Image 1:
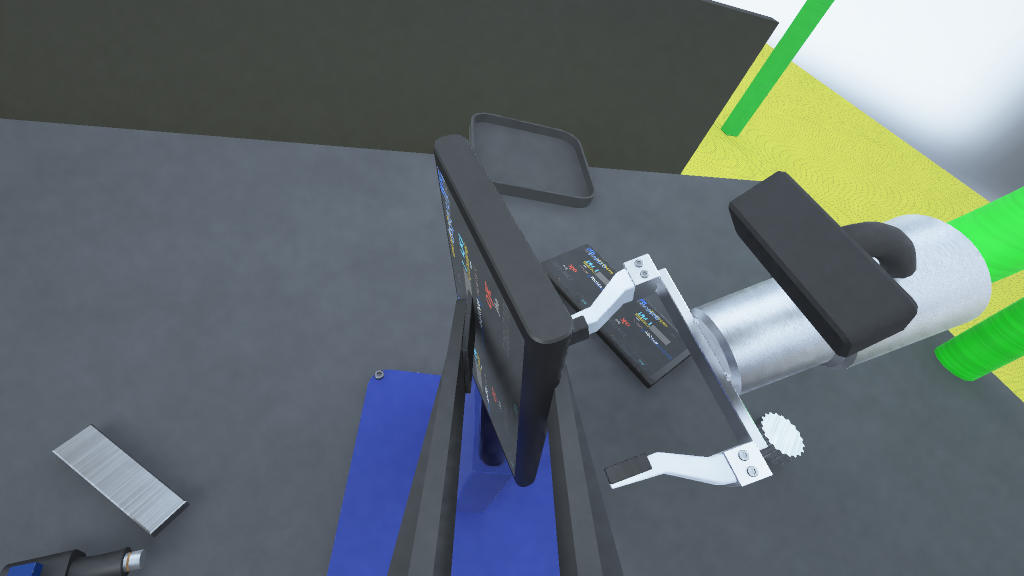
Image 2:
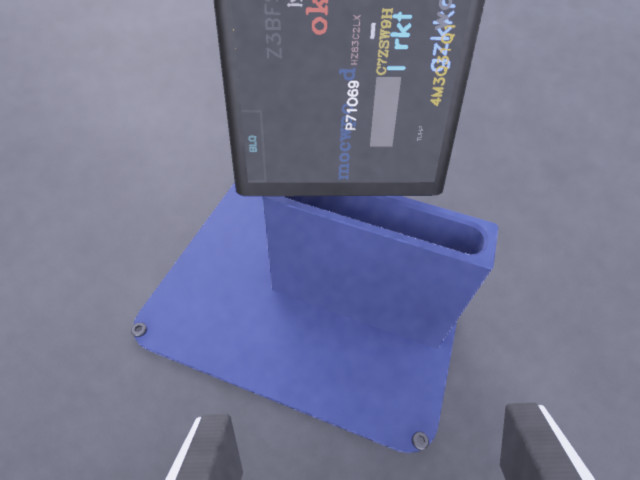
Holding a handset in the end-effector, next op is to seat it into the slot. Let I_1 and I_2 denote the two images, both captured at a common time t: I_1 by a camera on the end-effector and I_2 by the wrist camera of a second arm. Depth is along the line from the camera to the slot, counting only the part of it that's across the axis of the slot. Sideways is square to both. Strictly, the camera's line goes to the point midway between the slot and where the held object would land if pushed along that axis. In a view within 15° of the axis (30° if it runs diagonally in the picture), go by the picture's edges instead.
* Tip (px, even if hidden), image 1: (499,416)
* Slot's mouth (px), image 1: (493,395)
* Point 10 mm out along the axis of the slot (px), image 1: (498,385)
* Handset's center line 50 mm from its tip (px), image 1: (497,370)
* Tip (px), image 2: (340,189)
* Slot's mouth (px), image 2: (379,210)
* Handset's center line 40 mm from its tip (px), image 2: (347,53)
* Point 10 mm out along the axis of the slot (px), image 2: (384,188)
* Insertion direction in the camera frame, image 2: [-0.05, 0.61, 0.79]
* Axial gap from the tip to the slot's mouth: 5.4 mm
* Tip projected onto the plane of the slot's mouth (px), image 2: (339,201)
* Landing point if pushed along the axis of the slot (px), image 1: (496,421)
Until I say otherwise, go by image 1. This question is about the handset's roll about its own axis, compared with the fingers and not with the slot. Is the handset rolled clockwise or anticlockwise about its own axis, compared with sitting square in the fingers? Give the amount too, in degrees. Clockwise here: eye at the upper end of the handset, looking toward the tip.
Anticlockwise, 23°
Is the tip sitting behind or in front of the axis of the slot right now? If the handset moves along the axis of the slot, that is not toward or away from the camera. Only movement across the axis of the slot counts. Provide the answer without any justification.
In front
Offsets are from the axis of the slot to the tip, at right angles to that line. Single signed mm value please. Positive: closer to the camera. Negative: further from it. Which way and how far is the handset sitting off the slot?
11.4
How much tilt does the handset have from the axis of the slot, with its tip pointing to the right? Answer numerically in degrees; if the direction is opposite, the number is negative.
10
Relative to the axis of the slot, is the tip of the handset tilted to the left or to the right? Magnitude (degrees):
Right, 10°
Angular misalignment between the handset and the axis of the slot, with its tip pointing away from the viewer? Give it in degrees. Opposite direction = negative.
13
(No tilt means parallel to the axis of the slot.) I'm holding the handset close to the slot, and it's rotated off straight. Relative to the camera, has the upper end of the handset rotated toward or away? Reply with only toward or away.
toward
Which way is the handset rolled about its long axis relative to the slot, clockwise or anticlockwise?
Anticlockwise
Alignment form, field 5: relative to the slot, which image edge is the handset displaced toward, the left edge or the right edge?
Right edge
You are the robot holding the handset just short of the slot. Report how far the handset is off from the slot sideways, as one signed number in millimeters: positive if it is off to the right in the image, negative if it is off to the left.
+7.1 mm
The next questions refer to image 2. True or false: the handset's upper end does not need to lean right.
false
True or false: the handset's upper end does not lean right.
true
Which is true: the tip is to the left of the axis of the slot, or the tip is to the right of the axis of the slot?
Left
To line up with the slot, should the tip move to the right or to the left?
Right
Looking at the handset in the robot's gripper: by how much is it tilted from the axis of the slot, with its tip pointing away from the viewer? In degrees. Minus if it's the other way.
-16
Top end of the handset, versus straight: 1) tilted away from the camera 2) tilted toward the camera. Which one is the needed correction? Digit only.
2
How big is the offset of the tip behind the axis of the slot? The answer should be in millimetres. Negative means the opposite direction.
1.0
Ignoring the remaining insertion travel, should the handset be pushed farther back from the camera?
No.
